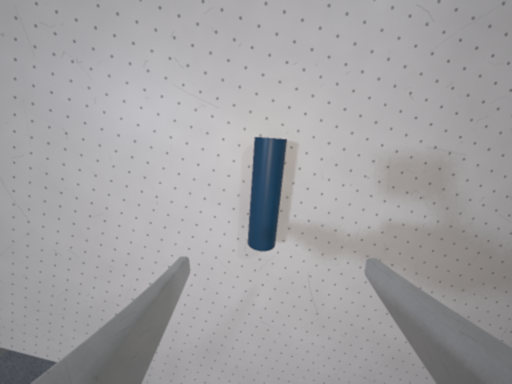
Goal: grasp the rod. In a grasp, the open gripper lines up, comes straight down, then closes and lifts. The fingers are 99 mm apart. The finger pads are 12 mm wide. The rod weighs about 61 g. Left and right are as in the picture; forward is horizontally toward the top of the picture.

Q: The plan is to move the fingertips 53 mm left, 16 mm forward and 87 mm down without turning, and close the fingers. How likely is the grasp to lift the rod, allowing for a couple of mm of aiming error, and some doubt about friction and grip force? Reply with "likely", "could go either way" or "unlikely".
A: unlikely
